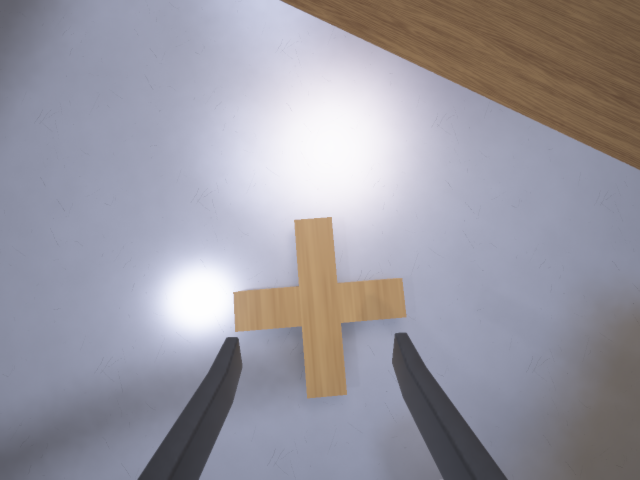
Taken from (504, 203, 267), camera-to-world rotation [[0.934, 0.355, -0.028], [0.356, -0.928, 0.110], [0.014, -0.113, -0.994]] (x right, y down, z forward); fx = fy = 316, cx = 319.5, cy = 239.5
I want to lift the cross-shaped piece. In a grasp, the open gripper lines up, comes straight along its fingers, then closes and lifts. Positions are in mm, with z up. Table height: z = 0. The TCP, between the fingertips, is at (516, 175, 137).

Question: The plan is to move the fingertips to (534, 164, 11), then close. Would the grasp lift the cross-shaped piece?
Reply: Yes
